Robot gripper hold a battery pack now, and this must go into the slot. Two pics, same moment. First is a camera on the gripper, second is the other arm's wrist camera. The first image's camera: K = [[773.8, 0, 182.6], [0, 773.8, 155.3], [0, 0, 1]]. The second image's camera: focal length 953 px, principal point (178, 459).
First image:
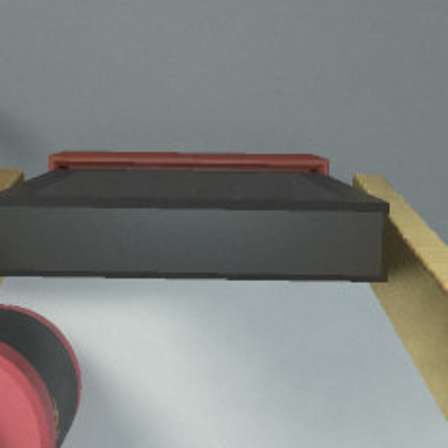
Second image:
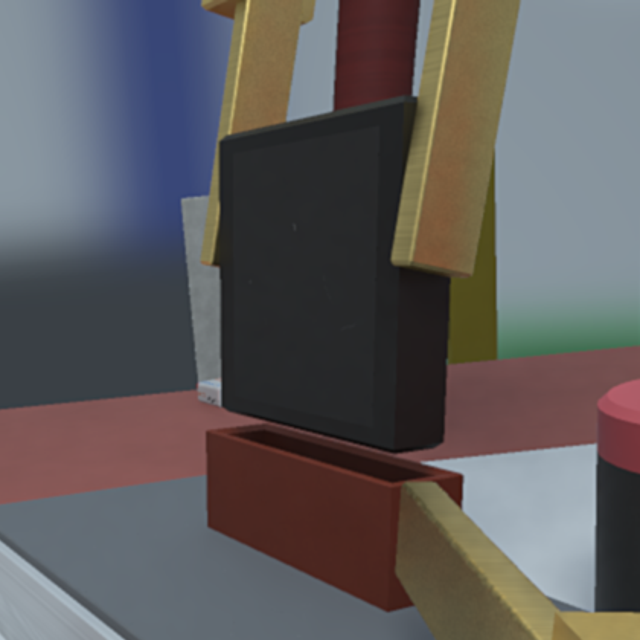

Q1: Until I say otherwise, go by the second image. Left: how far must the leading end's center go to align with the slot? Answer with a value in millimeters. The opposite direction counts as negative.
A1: 0.0

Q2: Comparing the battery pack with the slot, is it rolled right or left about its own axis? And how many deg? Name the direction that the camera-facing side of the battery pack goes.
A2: 0°

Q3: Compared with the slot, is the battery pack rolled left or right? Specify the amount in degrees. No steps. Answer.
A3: 0°

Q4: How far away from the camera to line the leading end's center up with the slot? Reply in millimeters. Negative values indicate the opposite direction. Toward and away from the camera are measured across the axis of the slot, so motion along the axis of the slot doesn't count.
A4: 0.0

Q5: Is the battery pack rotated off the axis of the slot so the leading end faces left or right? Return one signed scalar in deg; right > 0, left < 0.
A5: 0

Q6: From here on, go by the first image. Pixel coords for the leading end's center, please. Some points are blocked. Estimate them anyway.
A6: (188, 196)

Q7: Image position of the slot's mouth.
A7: (188, 194)

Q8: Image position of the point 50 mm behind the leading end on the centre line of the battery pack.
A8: (187, 224)

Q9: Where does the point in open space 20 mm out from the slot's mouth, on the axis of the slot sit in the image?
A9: (187, 203)

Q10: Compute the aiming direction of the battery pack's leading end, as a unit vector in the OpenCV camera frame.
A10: [0.01, -0.05, 1.00]

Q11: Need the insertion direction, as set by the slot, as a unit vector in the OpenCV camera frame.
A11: [0.01, -0.05, 1.00]

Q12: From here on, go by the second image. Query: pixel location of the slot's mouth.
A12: (319, 449)

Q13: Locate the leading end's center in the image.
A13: (319, 428)

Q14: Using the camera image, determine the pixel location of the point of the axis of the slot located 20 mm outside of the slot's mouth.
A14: (320, 366)

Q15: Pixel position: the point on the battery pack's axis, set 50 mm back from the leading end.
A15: (322, 212)

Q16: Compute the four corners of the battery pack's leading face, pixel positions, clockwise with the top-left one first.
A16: (228, 411), (262, 408), (433, 448), (394, 454)

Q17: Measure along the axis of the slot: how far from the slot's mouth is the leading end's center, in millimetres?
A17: 5.1 mm

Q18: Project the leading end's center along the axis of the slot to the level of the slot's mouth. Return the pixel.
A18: (319, 449)

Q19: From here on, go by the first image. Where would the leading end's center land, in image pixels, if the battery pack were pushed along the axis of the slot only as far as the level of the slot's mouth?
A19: (188, 194)

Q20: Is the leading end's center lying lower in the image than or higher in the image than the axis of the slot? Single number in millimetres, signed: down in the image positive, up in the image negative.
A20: 0.0
